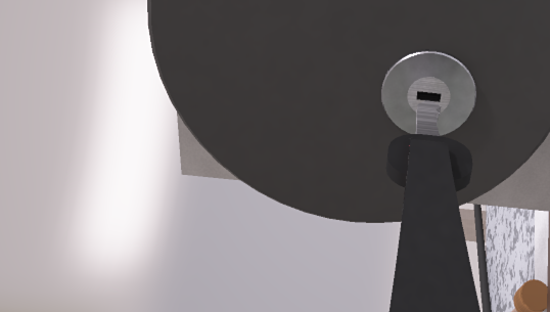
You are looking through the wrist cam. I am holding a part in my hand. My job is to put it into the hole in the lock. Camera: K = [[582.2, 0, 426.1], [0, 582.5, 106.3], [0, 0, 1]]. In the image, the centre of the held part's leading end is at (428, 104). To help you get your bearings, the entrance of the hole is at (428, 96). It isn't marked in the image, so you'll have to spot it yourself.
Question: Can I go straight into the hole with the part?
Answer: Yes. It's lined up and straight, so push it straight in.
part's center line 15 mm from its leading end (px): (429, 129)
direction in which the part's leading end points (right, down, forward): [0.00, -0.44, 0.90]
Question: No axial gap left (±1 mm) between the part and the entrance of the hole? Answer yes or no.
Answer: no
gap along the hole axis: 0.0057 m
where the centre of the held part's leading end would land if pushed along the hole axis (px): (428, 96)
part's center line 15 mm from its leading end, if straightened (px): (429, 129)
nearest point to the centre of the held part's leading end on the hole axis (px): (428, 104)
